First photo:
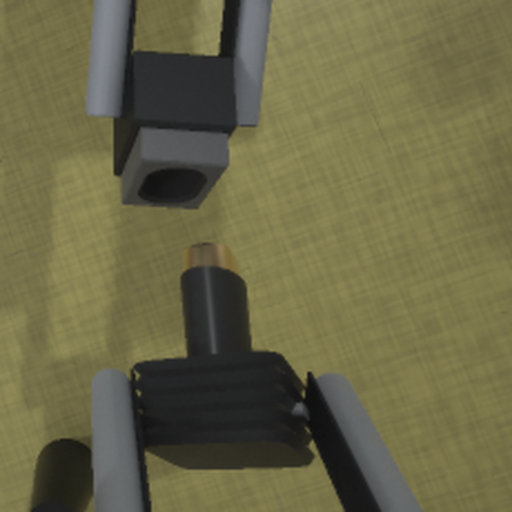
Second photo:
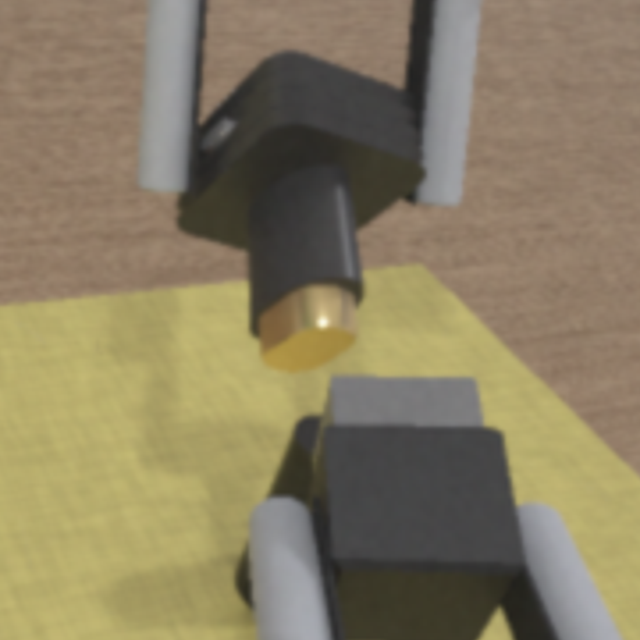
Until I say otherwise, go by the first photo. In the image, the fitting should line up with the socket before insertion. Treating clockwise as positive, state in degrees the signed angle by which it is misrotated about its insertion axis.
-30°
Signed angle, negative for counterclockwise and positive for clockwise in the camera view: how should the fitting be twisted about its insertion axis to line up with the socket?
30°
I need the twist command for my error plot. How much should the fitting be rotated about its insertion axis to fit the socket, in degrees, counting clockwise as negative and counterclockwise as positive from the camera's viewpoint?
-30°
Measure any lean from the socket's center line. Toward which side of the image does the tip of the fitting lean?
Left
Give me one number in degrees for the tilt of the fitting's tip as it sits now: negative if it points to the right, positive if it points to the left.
+2°
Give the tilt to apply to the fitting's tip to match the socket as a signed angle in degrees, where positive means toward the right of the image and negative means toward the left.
+2°
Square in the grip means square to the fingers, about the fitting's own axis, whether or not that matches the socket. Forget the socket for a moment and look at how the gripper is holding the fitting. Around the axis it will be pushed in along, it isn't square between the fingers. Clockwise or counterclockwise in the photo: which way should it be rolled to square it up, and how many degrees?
clockwise, 24 degrees
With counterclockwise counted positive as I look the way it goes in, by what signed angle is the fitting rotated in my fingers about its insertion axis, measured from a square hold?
24°
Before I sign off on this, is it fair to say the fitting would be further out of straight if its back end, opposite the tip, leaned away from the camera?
No
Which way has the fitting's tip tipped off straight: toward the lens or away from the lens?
Away from the lens, by 5°.
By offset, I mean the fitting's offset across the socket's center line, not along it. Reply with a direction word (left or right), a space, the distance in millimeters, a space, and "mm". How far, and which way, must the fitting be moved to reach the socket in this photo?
left 7 mm
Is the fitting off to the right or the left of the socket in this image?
The right
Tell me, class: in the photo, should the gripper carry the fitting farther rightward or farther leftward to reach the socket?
It should carry it farther leftward.
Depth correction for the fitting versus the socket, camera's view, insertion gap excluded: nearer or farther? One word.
nearer
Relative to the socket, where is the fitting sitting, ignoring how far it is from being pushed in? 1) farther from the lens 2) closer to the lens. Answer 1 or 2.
1
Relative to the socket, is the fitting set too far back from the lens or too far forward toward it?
Too far back from the lens, 7 mm.
